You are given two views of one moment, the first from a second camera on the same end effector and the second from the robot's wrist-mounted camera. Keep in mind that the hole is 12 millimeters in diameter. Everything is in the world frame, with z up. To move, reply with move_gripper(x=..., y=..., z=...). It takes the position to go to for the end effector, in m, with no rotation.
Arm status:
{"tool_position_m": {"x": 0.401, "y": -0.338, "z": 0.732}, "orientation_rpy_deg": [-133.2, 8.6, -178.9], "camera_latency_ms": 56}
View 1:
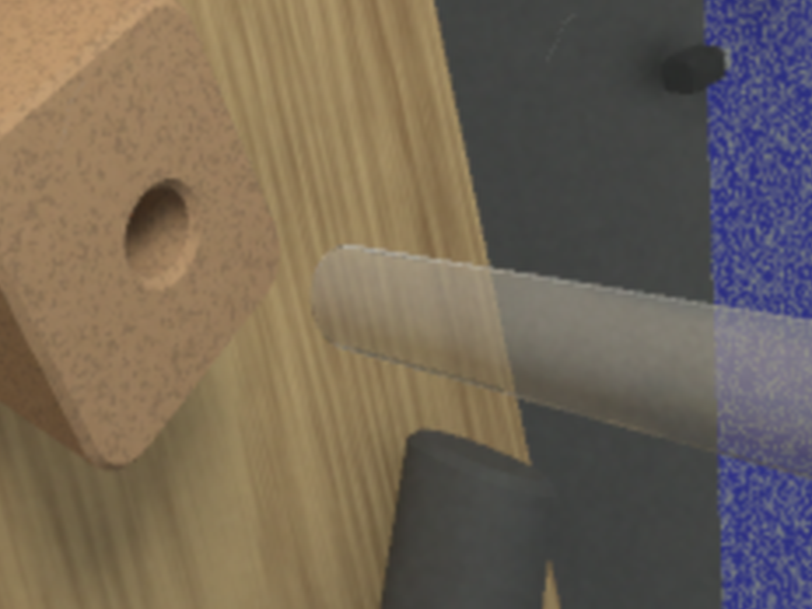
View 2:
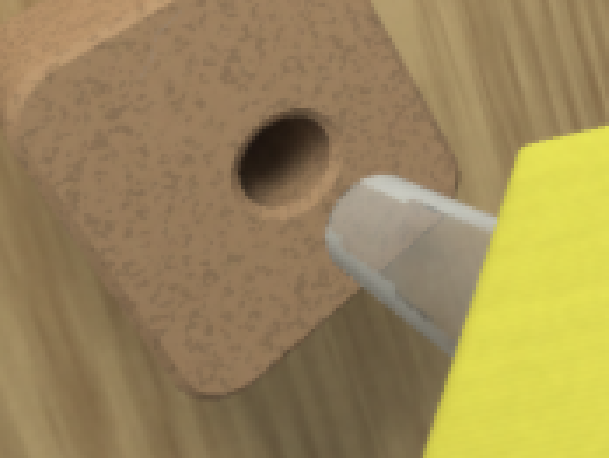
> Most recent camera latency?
56 ms
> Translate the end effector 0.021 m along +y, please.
move_gripper(x=0.401, y=-0.317, z=0.732)
